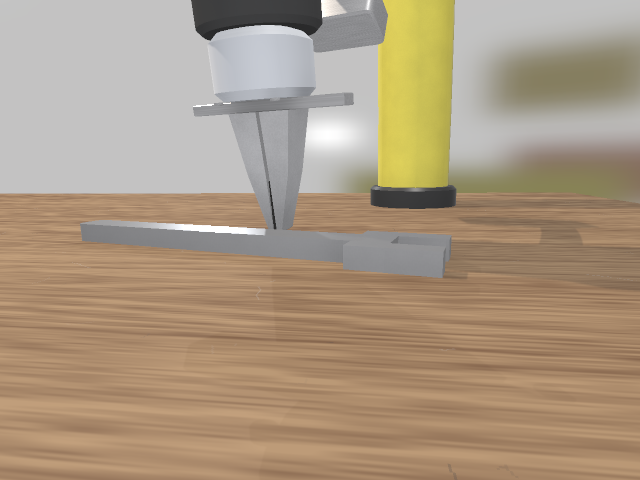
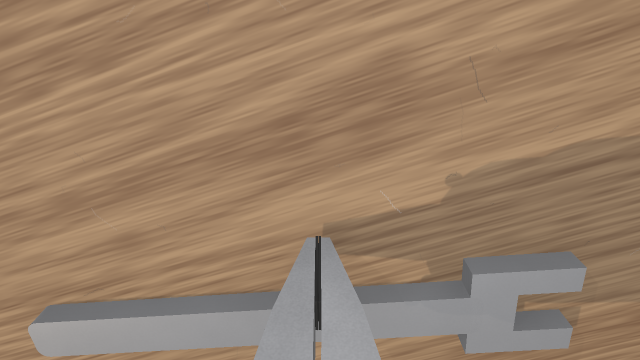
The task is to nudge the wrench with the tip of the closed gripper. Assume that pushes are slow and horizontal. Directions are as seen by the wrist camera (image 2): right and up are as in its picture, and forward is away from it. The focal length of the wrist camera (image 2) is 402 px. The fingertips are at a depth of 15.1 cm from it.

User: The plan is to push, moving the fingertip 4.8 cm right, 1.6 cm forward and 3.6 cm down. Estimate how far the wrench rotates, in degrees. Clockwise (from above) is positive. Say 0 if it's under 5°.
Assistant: 12
